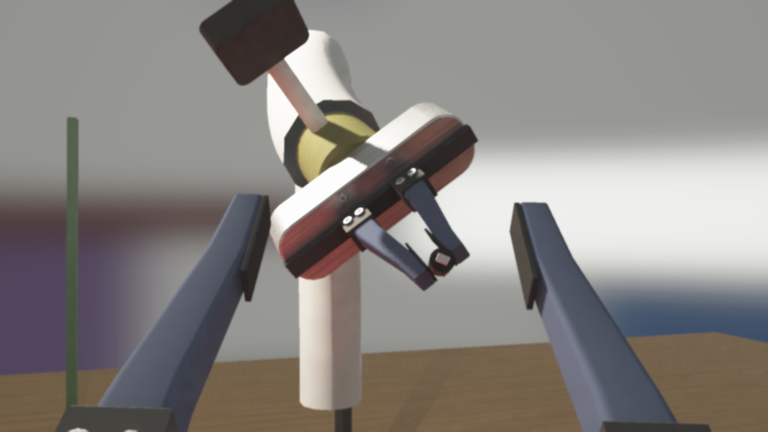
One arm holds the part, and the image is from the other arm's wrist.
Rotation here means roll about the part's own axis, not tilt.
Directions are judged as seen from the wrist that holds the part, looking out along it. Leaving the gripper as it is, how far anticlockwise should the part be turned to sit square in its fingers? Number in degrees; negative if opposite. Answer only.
29.0

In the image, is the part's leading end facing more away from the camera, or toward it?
toward

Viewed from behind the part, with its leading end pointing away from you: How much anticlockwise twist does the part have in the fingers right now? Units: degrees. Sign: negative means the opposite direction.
-29.0

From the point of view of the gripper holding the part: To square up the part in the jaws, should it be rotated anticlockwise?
yes

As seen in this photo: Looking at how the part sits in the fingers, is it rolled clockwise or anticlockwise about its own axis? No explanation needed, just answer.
anticlockwise
